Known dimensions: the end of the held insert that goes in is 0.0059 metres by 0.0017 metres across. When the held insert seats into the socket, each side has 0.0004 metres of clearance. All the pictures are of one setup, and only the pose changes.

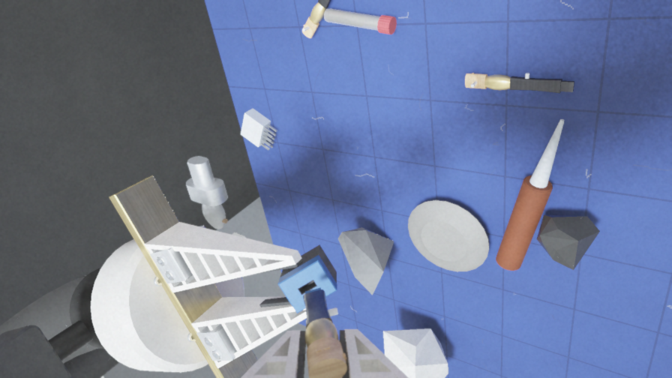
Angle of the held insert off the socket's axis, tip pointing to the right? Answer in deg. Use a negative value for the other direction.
-5

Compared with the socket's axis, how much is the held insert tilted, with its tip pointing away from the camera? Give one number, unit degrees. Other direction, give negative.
4

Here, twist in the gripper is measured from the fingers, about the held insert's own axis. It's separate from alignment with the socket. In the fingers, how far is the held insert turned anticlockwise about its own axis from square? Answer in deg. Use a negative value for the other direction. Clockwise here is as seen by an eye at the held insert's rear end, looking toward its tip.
14

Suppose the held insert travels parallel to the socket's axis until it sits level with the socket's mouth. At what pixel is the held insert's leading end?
[314, 283]

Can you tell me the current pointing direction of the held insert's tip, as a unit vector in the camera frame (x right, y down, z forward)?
[-0.10, -0.09, 0.99]

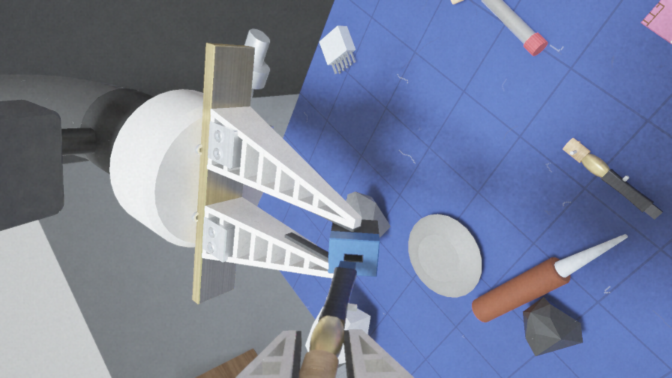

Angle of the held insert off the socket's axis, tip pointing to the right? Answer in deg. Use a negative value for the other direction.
6

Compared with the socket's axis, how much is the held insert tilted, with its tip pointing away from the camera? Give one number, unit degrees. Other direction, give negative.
-6

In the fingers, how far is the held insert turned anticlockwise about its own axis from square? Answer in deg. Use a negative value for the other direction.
-3

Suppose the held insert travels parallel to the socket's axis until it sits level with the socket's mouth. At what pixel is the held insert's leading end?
[348, 260]

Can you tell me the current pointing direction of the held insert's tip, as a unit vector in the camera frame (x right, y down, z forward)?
[0.16, -0.36, 0.92]

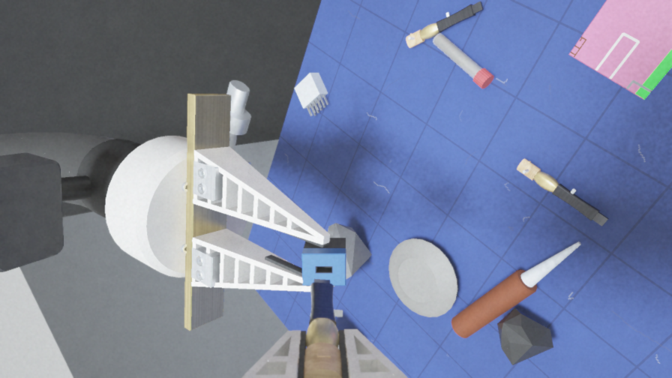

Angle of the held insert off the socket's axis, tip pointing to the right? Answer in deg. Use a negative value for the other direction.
-3

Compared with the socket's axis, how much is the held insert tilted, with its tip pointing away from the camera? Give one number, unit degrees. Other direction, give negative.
0

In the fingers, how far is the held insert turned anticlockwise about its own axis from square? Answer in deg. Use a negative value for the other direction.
-5

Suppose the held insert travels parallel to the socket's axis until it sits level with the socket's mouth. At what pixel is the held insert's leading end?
[324, 260]

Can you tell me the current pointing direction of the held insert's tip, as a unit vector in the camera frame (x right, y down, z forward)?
[-0.03, -0.19, 0.98]
